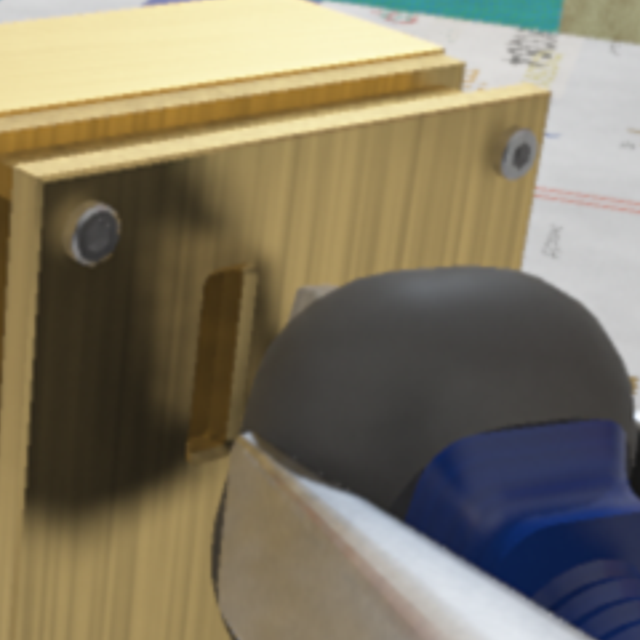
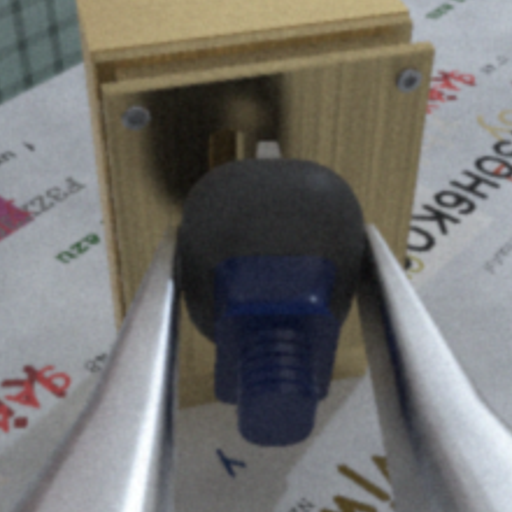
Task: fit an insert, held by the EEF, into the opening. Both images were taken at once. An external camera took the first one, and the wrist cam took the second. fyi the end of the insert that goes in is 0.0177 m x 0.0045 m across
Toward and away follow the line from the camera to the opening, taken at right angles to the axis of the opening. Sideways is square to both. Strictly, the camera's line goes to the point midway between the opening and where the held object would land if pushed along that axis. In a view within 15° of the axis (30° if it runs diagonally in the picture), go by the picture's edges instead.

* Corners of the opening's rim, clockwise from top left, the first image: (210, 278), (251, 269), (231, 447), (192, 458)
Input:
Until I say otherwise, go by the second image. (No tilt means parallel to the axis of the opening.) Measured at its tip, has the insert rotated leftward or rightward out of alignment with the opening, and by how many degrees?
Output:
Rightward, 16°
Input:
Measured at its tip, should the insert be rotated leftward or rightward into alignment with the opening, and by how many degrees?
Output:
Leftward, 16°
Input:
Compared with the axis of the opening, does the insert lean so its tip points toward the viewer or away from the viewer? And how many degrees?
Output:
8° toward
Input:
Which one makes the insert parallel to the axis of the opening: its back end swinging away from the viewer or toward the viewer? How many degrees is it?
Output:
8° toward
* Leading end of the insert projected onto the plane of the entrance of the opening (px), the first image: (281, 343)
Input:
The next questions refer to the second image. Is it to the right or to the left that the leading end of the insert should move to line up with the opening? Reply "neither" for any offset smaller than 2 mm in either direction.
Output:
Left
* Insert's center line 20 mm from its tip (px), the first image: (400, 474)
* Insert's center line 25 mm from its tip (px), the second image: (270, 266)
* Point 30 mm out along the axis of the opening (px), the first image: (452, 484)
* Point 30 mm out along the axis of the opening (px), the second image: (264, 264)
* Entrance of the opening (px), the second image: (226, 170)
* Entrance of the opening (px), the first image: (221, 365)
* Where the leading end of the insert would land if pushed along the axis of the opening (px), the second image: (263, 161)
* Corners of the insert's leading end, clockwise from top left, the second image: (257, 142), (276, 142), (272, 190), (255, 190)
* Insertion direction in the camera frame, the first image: [-0.63, -0.41, 0.65]
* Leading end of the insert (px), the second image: (265, 167)
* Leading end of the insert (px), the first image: (295, 350)
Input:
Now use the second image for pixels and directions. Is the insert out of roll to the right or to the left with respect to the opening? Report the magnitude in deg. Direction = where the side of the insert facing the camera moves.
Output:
0°
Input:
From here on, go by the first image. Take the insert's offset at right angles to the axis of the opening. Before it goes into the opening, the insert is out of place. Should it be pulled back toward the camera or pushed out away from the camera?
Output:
Pulled back
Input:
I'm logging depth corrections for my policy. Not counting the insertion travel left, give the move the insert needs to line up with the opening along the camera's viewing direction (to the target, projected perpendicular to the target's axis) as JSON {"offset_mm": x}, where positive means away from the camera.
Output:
{"offset_mm": -6.3}
